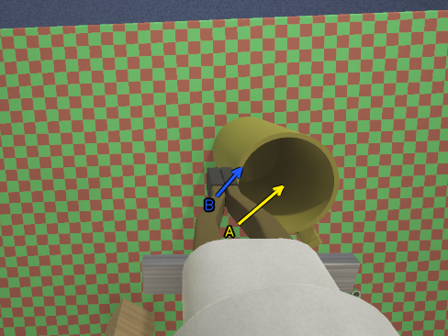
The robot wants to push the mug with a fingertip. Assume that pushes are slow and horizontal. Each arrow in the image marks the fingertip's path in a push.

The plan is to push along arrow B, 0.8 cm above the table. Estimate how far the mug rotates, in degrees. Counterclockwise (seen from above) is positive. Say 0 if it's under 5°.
0
